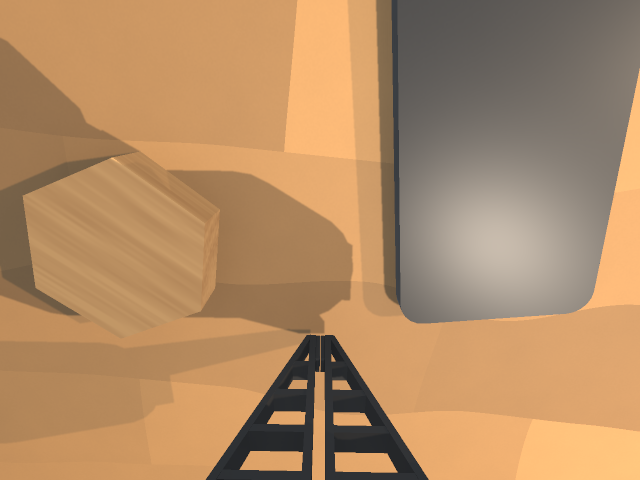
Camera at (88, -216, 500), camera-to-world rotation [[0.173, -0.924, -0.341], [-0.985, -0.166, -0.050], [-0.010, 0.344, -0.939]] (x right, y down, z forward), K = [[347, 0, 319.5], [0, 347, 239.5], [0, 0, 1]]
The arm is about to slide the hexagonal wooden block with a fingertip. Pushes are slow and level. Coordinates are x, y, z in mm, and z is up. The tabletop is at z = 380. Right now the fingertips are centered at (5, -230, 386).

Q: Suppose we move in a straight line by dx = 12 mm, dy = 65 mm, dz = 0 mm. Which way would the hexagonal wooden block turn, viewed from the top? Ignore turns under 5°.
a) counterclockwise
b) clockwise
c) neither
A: b

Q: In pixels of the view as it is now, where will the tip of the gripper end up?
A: (152, 287)

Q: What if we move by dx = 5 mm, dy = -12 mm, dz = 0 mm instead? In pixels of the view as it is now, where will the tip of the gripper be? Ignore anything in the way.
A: (352, 334)
